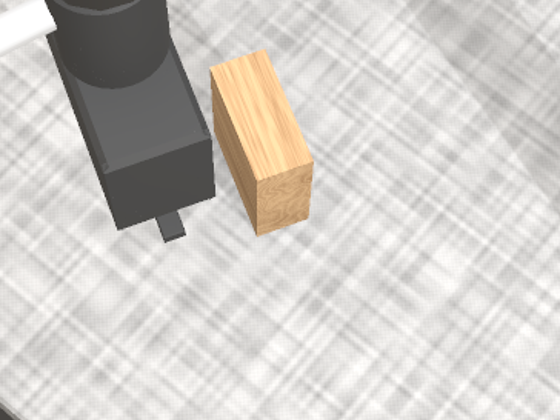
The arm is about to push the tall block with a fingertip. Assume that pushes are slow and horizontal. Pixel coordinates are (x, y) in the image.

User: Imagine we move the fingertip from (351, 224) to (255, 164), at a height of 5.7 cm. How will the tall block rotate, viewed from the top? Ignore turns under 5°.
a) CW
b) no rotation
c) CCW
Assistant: a
